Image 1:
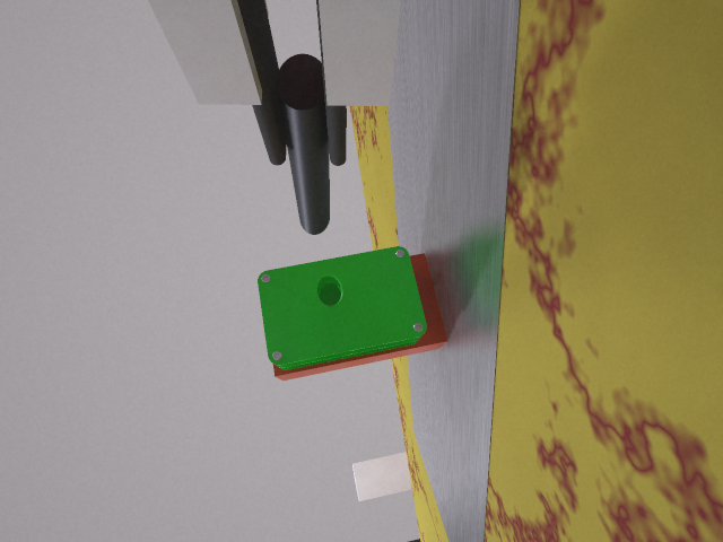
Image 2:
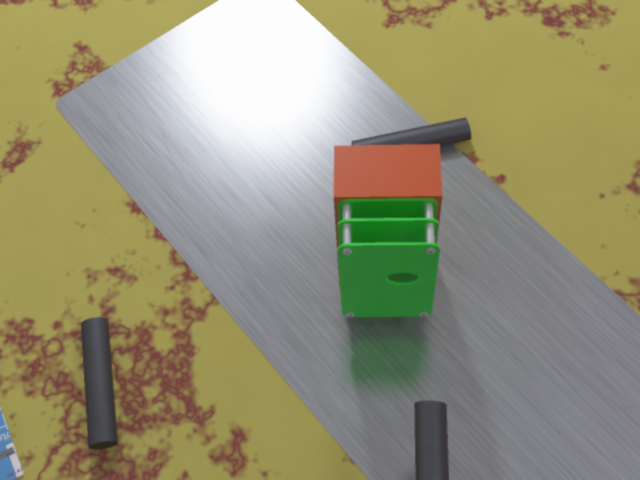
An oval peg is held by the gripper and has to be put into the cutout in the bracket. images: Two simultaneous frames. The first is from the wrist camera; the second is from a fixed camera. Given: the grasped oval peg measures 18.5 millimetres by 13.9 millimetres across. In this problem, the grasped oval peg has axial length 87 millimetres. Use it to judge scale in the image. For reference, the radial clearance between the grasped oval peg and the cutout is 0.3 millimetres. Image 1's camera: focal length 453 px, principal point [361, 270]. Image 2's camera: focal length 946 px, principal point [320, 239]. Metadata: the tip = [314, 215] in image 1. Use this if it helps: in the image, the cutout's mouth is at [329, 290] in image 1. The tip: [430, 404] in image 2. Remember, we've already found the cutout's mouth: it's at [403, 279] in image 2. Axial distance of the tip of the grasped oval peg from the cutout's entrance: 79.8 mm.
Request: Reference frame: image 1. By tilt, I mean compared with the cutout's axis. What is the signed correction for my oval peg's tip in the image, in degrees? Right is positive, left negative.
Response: 2°
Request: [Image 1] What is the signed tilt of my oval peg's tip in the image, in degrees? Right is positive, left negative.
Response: -2°
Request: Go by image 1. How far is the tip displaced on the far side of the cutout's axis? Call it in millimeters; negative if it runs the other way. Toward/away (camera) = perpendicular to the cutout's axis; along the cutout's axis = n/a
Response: 13.2
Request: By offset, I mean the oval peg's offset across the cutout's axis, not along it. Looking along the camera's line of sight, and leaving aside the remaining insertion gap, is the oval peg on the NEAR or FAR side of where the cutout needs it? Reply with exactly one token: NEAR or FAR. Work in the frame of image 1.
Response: FAR
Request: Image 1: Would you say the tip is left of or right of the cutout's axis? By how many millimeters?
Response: left, 0.4 mm
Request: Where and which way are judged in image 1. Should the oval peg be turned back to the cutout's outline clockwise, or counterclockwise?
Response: counterclockwise
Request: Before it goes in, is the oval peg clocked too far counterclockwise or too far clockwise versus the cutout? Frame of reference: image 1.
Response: clockwise
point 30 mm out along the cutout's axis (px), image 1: [326, 275]
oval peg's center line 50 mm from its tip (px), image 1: [309, 156]
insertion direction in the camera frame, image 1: [-0.02, 0.31, 0.95]
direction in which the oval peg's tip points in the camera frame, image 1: [-0.06, 0.30, 0.95]
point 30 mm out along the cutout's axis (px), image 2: [404, 324]
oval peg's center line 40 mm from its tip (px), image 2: [432, 475]
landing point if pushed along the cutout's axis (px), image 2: [425, 278]
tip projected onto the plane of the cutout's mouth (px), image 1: [324, 270]
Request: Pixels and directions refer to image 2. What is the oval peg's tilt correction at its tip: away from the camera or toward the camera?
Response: The tip needs 2° away from the camera.
